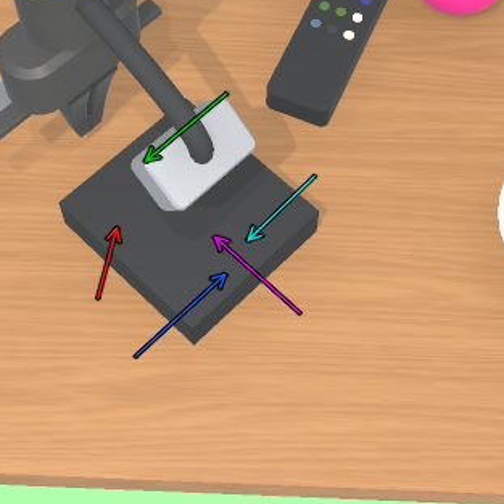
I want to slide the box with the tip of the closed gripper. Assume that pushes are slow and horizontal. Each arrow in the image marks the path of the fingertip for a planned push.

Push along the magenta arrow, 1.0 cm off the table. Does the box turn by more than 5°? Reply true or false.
false
